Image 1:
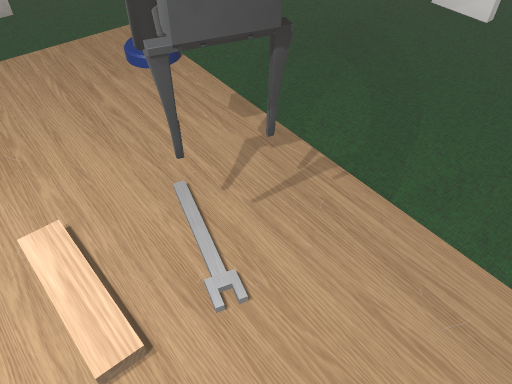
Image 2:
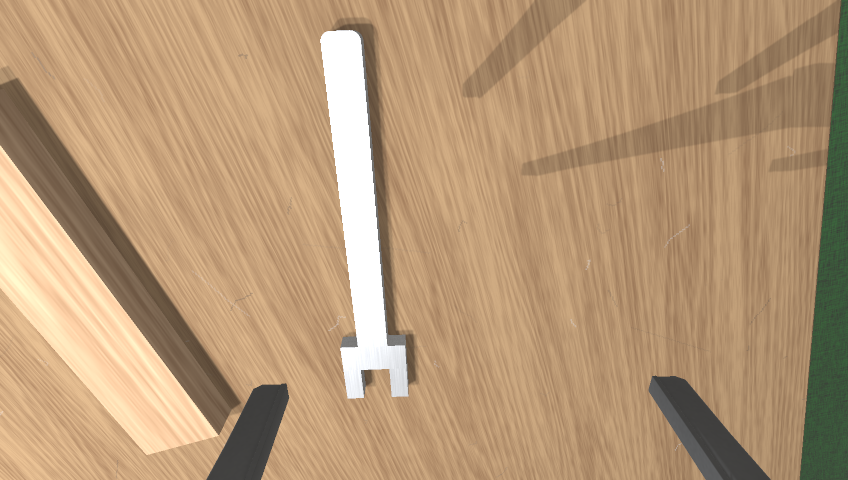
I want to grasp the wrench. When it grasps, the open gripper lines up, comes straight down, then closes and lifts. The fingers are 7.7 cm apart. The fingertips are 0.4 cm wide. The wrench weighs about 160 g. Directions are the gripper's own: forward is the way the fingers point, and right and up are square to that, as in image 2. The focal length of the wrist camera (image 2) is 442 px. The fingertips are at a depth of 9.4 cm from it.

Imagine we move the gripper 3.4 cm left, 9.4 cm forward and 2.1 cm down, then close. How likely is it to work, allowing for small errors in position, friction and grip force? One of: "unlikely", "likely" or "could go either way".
could go either way
